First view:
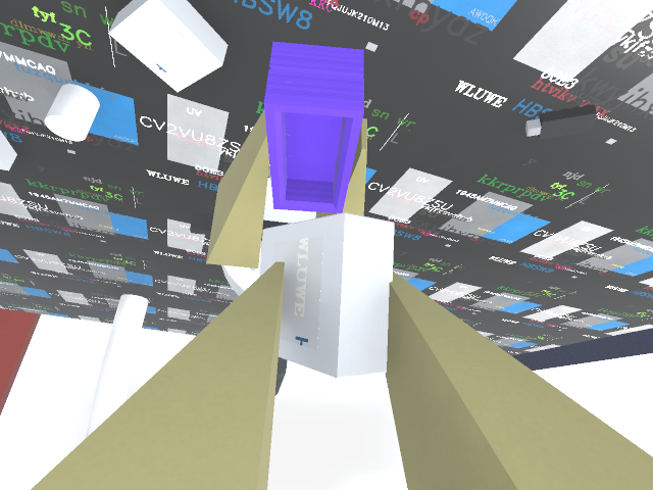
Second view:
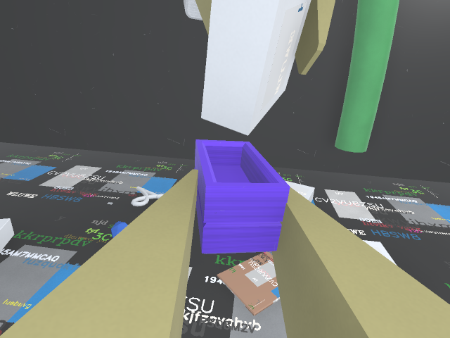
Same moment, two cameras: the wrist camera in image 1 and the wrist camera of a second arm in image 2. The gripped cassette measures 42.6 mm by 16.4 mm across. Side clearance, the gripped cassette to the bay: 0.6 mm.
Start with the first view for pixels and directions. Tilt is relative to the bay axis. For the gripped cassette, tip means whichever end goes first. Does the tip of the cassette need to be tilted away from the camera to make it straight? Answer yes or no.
yes
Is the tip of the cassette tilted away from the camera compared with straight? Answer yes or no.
no
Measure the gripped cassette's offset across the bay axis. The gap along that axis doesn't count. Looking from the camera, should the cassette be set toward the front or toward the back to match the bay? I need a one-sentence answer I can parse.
It should be set toward the back.
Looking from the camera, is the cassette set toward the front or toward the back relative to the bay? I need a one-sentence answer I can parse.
It is set toward the front.
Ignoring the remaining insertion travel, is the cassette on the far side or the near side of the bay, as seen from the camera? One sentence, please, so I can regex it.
It is on the near side.
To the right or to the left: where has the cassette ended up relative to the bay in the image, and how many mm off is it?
To the right, 4.3 mm
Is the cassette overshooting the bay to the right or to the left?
right
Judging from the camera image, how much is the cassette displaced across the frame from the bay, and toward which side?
4.3 mm toward the right
